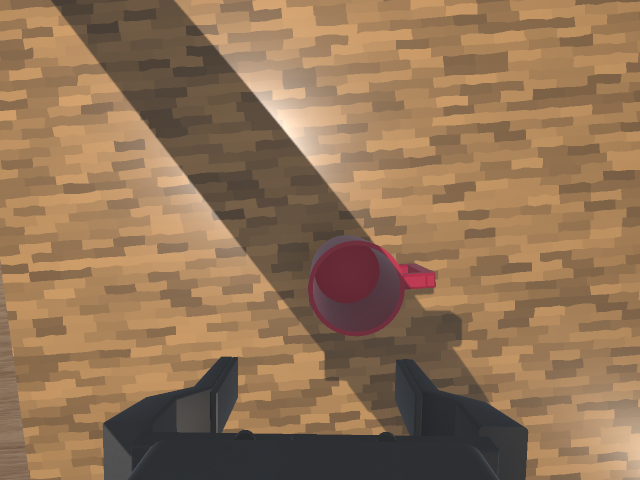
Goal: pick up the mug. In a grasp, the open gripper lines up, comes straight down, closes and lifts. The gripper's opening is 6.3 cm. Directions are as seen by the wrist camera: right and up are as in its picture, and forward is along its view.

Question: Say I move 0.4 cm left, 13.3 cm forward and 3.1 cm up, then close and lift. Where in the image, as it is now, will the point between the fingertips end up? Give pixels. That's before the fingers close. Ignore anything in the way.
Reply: (313, 270)

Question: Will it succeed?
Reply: Yes.
